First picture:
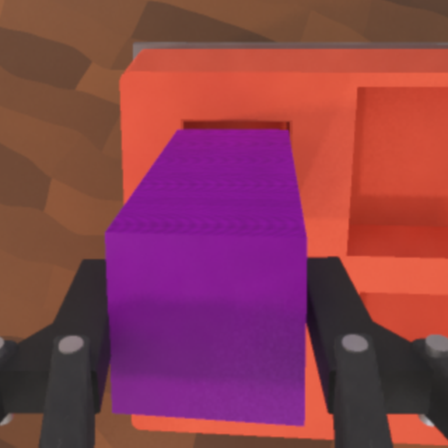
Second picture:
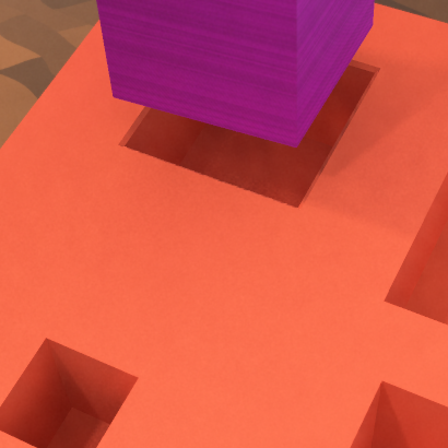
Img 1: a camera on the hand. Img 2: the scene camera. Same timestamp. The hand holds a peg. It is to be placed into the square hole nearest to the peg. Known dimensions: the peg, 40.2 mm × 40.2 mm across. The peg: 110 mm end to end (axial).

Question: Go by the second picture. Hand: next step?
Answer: Swing the peg's rear end 7° towards the camera, pivoting on its leading end. Move the peg 0.8 mm right and 1.0 mm towards the camera. Then push it straight in.
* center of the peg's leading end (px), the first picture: (232, 183)
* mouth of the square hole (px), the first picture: (235, 172)
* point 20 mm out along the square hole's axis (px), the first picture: (236, 192)
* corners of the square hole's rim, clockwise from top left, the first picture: (182, 121), (290, 122), (286, 221), (183, 219)
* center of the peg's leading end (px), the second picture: (245, 60)
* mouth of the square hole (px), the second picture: (250, 106)
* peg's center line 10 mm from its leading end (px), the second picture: (243, 20)
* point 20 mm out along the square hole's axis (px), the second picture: (248, 36)
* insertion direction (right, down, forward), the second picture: [0.09, 0.53, 0.85]
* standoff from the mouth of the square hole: 12.5 mm
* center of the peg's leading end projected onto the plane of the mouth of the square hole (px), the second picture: (246, 103)
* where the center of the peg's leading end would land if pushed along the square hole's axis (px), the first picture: (232, 171)
